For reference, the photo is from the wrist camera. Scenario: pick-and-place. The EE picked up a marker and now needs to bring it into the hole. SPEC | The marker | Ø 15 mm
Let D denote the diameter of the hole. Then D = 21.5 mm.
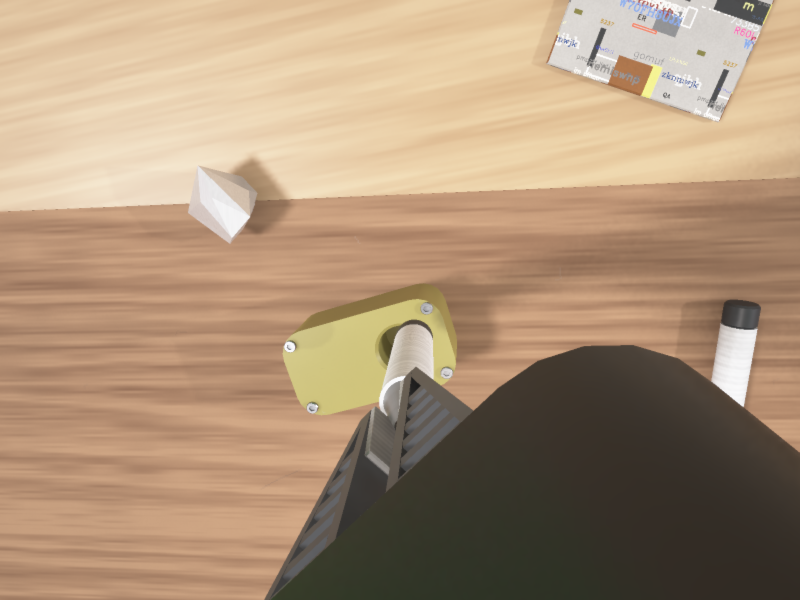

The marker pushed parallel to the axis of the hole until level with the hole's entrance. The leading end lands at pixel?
(418, 322)
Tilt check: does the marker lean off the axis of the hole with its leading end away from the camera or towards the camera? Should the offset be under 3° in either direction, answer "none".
away
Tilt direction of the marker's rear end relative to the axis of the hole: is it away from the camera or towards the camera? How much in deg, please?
towards, 5°
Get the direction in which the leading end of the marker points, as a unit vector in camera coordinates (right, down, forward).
[0.05, -0.16, 0.99]
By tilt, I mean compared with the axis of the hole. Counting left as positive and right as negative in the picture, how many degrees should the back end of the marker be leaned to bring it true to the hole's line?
2°
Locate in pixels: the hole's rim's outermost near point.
(408, 327)
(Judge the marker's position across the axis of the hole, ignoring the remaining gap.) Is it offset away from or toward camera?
Toward
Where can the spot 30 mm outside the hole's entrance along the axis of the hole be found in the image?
(394, 372)
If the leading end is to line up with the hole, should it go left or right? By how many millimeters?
left, 3 mm
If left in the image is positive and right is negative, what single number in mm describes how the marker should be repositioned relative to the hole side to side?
+3 mm
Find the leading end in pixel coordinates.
(414, 337)
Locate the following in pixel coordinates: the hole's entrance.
(401, 349)
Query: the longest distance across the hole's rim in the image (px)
48 px
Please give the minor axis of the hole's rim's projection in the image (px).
45 px
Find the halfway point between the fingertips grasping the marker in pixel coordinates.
(411, 415)
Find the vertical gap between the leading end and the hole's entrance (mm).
23 mm
